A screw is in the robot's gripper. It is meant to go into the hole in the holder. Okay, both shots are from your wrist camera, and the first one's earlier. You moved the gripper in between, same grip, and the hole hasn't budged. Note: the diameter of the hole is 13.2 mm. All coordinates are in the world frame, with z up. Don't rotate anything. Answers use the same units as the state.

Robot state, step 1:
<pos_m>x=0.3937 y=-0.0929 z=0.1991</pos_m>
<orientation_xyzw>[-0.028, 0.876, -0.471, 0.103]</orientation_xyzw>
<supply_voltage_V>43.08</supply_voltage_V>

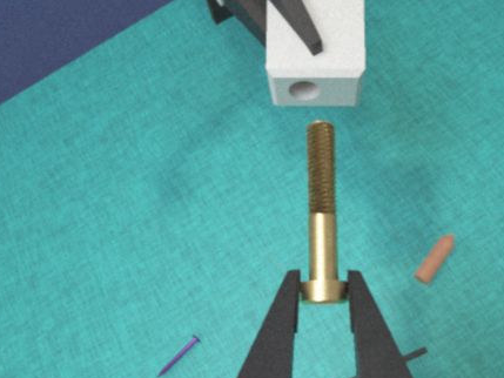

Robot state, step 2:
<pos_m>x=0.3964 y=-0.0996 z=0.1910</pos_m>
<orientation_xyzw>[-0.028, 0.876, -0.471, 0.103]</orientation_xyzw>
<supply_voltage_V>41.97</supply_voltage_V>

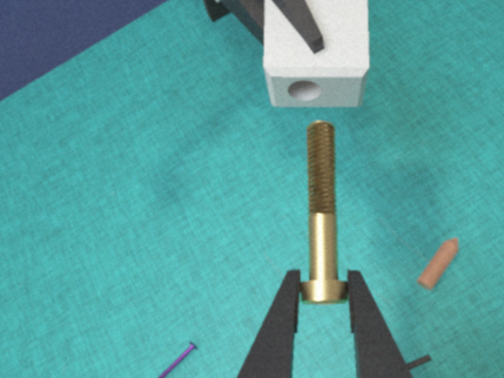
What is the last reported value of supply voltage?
41.97 V
